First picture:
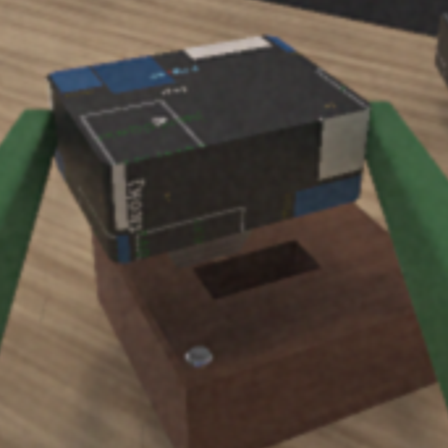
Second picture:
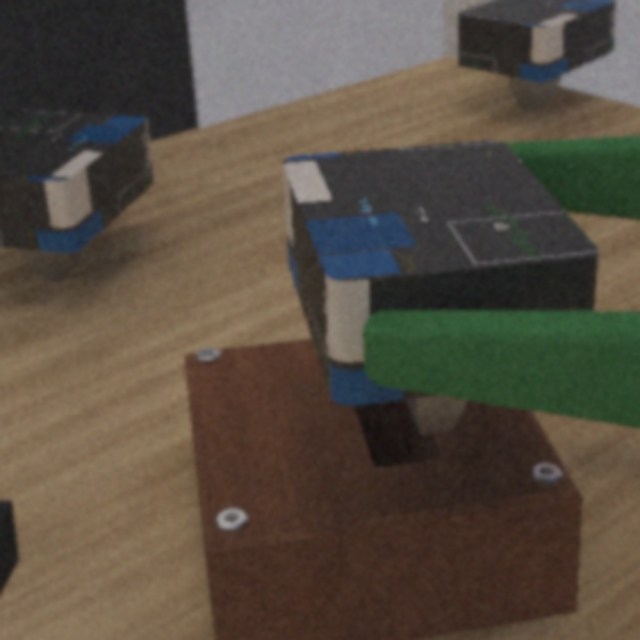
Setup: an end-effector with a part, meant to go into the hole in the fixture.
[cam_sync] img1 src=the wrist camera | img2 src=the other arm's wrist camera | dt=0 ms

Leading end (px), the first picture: [203, 253]
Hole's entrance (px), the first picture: [256, 268]
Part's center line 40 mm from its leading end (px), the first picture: [203, 104]
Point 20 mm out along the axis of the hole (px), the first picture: [258, 202]
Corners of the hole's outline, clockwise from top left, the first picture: [191, 268], [295, 239], [322, 267], [213, 300]
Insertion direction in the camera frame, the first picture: [0.00, 0.87, 0.49]
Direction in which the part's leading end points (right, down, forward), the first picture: [-0.01, 0.87, 0.50]
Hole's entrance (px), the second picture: [393, 421]
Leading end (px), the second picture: [426, 411]
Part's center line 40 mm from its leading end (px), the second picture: [427, 219]
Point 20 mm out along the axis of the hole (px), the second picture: [390, 337]
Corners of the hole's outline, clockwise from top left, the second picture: [347, 388], [410, 380], [443, 458], [374, 467]
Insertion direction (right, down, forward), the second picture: [0.02, 0.89, 0.45]
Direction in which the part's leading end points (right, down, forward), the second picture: [0.01, 0.90, 0.44]
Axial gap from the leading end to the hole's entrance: 12 mm
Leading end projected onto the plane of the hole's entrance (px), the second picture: [427, 463]
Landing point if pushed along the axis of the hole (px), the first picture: [204, 293]

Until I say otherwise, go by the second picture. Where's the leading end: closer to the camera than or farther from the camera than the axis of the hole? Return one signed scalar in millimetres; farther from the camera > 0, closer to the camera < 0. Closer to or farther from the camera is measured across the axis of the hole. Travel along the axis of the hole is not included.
-15

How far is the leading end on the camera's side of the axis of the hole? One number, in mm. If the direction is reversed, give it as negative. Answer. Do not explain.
+15

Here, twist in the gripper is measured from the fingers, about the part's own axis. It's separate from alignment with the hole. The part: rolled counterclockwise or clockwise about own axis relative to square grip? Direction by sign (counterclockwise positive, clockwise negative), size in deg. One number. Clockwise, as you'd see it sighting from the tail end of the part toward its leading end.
+24

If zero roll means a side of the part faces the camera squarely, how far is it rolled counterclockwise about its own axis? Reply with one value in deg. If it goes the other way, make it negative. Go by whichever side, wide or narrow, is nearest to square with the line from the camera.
+13

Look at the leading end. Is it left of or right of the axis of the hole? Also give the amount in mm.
Right, 7 mm

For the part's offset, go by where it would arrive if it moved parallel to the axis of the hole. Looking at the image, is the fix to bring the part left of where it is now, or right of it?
The fix is to bring it left.

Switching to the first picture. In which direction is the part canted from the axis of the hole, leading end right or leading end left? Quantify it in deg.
Left, 1°
